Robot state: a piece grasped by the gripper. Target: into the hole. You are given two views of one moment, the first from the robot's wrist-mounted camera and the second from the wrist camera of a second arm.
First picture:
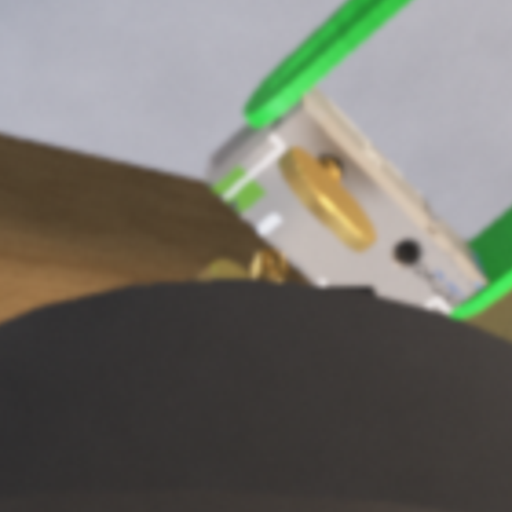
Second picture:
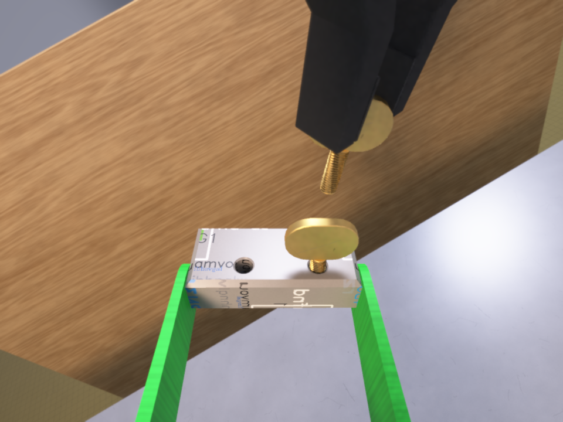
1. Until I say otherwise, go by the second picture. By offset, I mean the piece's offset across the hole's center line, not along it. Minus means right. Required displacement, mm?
29.6 mm

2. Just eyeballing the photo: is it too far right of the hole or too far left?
It's too far right.

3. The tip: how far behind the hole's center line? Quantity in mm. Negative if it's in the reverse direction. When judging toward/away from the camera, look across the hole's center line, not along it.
14.4

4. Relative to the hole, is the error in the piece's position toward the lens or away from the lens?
Away from the lens

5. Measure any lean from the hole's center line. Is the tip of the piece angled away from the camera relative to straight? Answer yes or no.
yes

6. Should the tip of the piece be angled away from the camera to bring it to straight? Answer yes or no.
no

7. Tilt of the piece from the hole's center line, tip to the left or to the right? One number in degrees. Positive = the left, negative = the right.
6.9

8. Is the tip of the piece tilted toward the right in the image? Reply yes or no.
no
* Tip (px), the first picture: (271,262)
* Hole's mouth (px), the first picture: (407,253)
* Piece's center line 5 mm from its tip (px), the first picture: (270,272)
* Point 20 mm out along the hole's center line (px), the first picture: (421,301)
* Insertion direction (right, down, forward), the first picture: [-0.01, -0.41, 0.91]
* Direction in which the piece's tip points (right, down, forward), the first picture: [0.02, -0.29, 0.96]
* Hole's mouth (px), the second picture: (243,265)
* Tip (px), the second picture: (327,189)
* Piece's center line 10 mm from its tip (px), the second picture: (334,167)
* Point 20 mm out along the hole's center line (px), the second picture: (240,228)
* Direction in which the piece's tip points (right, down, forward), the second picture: [-0.13, 0.68, 0.72]
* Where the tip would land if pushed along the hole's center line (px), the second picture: (320,239)
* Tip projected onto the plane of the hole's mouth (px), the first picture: (272,202)

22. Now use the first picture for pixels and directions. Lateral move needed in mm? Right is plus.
27.9 mm

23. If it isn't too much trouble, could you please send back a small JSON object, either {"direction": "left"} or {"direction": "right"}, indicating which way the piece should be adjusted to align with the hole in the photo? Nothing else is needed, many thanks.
{"direction": "right"}
